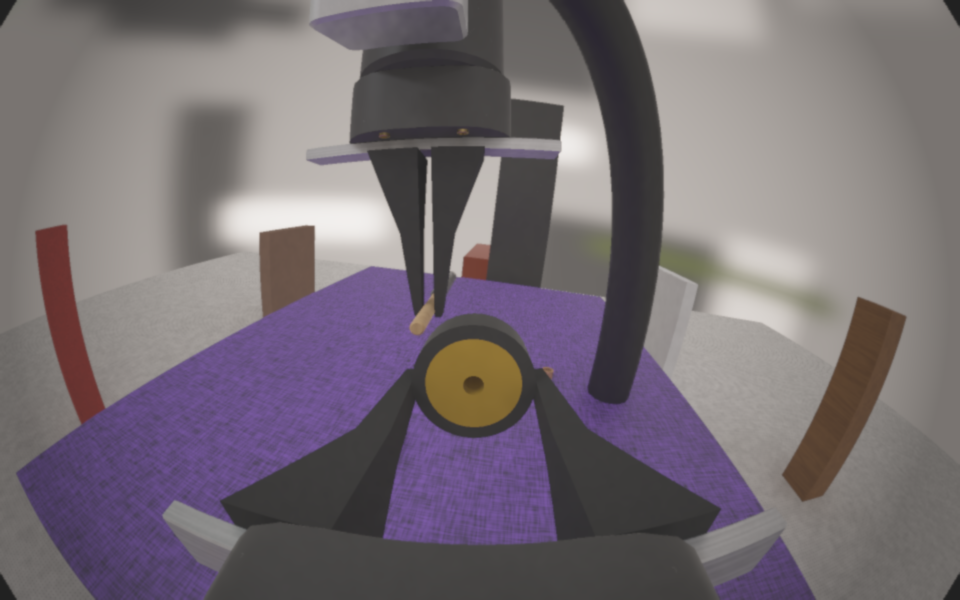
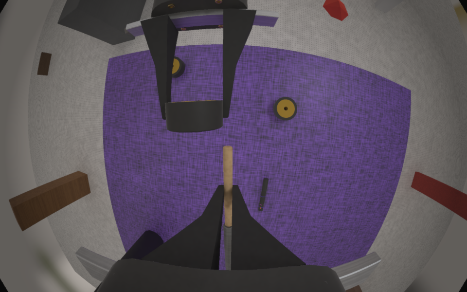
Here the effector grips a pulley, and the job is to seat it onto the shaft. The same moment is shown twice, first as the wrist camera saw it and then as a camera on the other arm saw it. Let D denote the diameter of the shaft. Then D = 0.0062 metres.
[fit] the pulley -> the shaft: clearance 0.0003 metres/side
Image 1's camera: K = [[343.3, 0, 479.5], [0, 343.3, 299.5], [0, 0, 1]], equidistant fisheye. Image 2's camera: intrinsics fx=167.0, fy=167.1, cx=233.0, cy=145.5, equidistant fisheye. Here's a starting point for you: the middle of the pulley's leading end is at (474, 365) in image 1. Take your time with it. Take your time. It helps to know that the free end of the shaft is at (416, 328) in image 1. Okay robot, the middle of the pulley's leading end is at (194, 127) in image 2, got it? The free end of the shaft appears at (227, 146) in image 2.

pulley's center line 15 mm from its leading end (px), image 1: (473, 381)
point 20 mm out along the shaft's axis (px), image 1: (405, 345)
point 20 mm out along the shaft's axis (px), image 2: (227, 115)
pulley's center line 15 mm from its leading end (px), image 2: (194, 105)
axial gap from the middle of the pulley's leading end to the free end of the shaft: 12 mm
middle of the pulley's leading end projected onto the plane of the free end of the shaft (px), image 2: (195, 143)
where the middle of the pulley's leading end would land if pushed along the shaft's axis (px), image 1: (475, 354)
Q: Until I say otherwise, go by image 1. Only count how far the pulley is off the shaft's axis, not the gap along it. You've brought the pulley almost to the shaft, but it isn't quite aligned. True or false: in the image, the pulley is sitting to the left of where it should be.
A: False
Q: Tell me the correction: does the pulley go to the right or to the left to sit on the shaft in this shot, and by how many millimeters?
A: To the left, 26 millimeters
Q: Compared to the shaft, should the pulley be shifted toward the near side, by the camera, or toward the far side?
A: Toward the near side, 3 mm.
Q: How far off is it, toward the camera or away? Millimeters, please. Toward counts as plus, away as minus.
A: -3 mm
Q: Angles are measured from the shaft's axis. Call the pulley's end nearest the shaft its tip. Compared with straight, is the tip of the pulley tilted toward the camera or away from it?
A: The tip is tilted 2° away from the camera.
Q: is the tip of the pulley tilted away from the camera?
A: yes
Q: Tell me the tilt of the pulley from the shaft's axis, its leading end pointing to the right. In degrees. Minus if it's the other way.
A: 1
